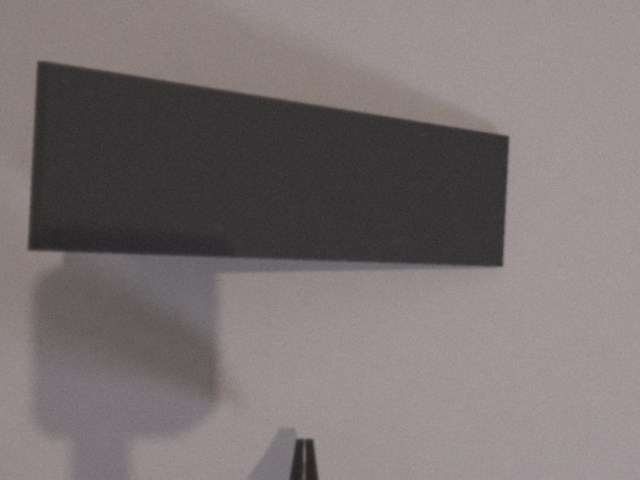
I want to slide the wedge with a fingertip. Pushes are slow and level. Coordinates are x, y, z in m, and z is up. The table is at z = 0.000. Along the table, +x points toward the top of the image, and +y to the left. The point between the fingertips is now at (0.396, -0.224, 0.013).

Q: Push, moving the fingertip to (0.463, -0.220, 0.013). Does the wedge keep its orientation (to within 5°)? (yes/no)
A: no

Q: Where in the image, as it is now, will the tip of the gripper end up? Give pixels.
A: (287, 184)

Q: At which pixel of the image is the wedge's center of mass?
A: (249, 183)

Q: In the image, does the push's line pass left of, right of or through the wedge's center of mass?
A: Right of it
